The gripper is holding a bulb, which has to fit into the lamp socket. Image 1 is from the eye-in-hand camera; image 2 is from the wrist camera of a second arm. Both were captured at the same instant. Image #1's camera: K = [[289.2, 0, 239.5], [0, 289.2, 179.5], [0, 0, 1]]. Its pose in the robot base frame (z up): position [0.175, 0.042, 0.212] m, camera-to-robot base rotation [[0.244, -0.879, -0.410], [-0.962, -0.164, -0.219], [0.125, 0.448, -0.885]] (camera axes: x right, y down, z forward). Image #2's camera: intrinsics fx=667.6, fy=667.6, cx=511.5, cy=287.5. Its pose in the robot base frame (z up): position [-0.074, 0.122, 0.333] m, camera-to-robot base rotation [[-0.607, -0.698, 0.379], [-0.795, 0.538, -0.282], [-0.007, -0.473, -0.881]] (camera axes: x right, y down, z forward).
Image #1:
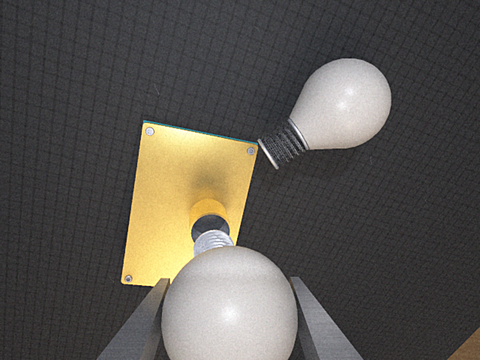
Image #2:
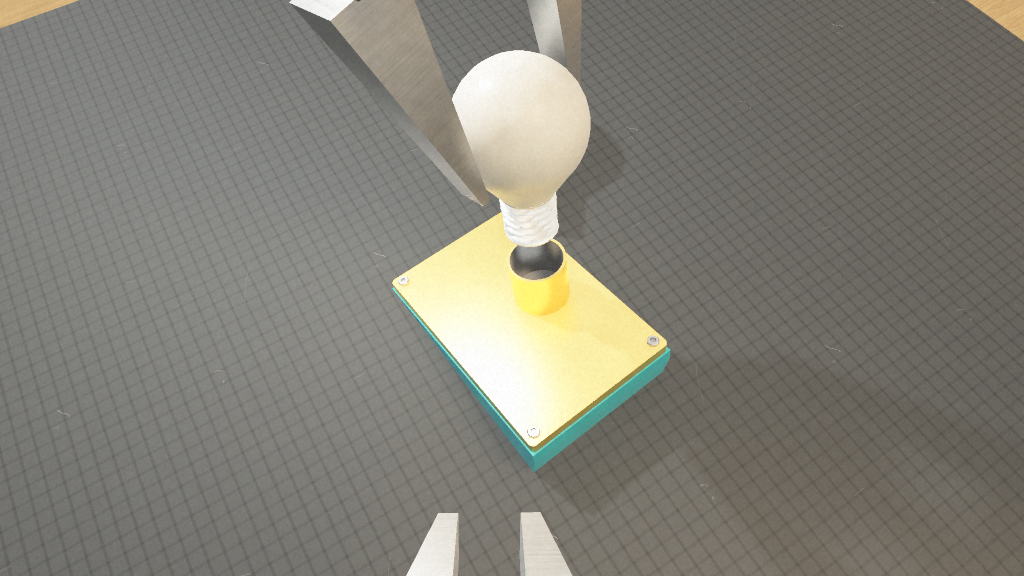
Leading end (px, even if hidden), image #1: [213, 247]
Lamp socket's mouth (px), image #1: [210, 232]
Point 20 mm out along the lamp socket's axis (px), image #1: [213, 246]
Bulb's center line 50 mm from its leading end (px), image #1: [226, 299]
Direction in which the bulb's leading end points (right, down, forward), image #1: [-0.21, -0.26, 0.94]
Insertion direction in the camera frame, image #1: [-0.17, -0.26, 0.95]
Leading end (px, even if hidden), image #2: [531, 228]
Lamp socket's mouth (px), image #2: [536, 258]
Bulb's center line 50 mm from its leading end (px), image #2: [521, 144]
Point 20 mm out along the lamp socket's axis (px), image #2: [532, 231]
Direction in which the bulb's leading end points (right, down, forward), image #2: [0.11, 0.63, 0.77]
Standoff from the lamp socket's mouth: 22.0 mm
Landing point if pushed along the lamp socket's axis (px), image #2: [536, 258]
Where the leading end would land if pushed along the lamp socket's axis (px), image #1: [210, 232]
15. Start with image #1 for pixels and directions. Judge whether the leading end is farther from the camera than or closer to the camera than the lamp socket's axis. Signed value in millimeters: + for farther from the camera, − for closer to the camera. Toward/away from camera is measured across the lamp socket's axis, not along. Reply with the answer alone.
0.0
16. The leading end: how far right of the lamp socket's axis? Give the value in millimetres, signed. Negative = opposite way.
0.0
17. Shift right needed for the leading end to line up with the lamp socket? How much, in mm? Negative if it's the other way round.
0.0
